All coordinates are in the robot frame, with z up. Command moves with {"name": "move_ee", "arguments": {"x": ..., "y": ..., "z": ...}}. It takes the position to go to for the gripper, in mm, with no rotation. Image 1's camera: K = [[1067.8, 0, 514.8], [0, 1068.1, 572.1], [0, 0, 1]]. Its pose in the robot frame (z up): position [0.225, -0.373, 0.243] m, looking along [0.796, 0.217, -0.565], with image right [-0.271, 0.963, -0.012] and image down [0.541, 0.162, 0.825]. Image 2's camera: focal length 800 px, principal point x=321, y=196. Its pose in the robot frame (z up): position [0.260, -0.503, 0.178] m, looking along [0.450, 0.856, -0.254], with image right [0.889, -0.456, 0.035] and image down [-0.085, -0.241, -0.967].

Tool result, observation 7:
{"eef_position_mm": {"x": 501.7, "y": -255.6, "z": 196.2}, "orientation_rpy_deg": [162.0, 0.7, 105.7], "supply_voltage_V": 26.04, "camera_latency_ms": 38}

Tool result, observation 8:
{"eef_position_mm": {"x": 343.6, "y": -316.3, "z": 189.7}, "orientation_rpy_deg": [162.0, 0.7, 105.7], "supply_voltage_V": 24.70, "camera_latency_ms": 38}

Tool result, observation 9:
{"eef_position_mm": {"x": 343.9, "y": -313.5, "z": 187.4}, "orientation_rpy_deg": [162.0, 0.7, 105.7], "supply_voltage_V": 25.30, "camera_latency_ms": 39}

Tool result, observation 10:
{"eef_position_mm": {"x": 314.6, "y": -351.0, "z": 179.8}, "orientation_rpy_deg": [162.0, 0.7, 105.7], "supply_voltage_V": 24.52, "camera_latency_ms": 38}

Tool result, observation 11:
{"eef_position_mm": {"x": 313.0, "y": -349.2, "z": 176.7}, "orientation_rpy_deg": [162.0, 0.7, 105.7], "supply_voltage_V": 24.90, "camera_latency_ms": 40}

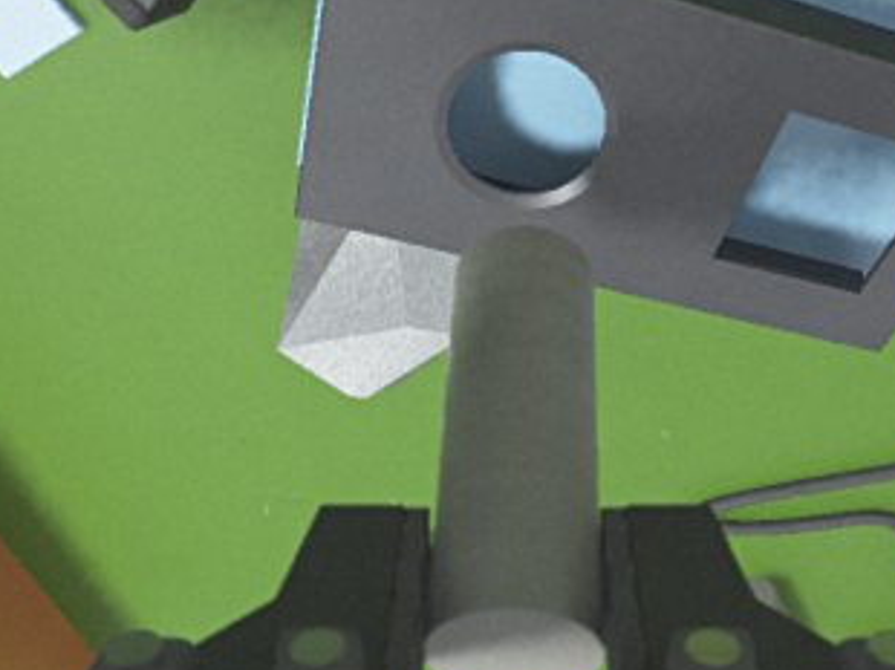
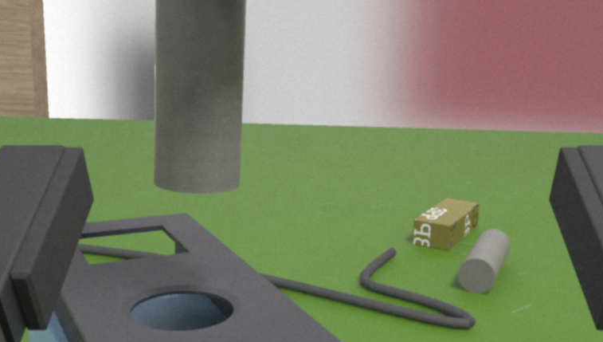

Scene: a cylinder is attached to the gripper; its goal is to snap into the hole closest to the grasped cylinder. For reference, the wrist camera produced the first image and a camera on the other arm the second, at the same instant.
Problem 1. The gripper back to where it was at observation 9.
{"name": "move_ee", "arguments": {"x": 343.9, "y": -313.5, "z": 187.4}}

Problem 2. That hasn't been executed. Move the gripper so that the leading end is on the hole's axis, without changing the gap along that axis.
{"name": "move_ee", "arguments": {"x": 309.3, "y": -350.2, "z": 176.7}}

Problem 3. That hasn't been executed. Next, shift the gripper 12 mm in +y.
{"name": "move_ee", "arguments": {"x": 313.0, "y": -337.2, "z": 176.7}}

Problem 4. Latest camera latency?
40 ms
